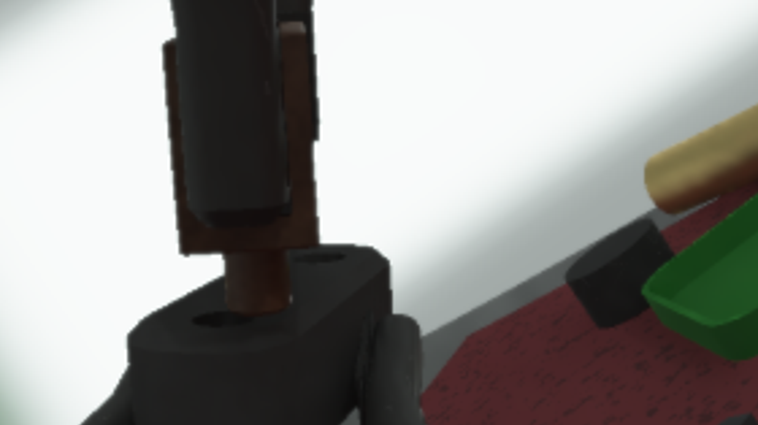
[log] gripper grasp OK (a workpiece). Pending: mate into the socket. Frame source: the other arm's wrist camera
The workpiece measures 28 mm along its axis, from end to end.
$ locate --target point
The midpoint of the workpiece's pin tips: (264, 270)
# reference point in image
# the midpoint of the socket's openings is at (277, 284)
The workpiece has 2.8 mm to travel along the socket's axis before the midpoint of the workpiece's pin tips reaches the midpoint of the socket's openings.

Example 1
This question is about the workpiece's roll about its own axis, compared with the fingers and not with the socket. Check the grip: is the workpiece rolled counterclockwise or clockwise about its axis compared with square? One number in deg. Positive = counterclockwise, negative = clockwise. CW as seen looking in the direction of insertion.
4
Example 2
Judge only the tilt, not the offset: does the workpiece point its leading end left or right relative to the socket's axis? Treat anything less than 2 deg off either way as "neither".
neither
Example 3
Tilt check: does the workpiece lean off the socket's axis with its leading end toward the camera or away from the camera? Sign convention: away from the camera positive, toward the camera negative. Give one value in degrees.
2
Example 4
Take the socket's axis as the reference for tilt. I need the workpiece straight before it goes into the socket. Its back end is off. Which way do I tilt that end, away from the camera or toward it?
Away from the camera.
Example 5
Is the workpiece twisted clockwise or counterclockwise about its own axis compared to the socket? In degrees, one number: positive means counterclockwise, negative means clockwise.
19
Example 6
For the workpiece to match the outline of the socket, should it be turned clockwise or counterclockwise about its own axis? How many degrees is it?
Clockwise, 19 deg
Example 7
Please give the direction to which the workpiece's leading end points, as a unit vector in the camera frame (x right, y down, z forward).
[0.06, 0.99, 0.09]
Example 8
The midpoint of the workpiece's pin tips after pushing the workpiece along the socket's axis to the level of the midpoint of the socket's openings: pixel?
(266, 294)
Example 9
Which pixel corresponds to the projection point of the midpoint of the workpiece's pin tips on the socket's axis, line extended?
(275, 262)
